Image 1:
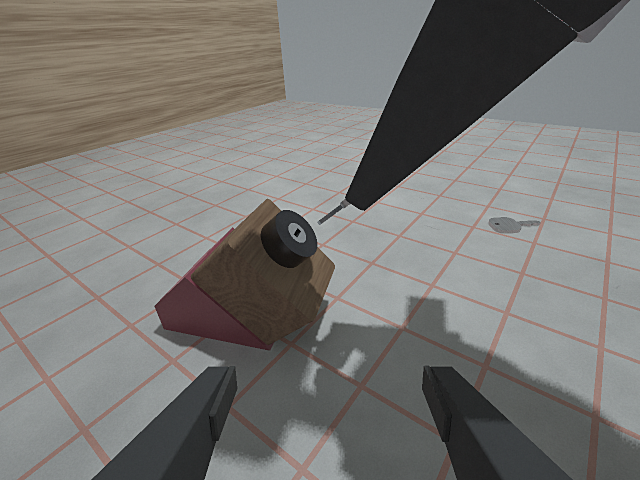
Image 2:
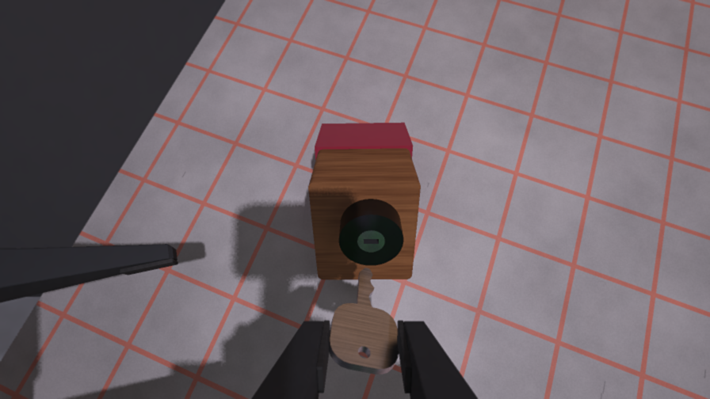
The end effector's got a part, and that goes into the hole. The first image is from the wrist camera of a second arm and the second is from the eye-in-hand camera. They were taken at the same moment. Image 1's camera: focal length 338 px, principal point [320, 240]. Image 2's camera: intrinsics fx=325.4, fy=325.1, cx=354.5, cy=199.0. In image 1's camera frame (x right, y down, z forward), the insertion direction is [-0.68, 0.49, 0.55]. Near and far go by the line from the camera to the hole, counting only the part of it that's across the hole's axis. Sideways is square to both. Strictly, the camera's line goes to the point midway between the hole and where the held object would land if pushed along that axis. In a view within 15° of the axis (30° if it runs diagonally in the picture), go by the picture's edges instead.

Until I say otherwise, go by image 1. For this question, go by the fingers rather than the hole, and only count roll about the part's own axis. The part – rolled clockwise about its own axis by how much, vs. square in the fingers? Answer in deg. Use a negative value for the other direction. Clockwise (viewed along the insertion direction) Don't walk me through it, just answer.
14.4
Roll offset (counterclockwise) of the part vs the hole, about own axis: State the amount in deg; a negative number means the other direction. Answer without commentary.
-14.4
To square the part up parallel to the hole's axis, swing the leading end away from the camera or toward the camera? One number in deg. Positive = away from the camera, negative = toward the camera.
-2.5
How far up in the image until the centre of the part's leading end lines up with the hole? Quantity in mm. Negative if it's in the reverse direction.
3
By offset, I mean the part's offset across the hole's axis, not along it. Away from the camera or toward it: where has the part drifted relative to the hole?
Toward it
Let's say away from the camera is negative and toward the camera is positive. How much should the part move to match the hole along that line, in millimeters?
-2 mm
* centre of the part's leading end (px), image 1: [319, 223]
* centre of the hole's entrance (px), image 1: [297, 232]
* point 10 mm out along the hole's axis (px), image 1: [309, 223]
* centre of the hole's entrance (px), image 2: [371, 241]
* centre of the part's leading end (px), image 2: [366, 269]
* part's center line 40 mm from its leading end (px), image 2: [362, 362]
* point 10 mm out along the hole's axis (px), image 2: [371, 256]
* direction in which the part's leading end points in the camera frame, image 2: [0.06, -0.52, 0.85]
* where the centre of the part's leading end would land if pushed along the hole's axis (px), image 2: [366, 246]
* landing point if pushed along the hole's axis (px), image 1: [299, 238]
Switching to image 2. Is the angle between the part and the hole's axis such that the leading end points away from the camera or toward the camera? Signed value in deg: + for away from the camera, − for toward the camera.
-0.3
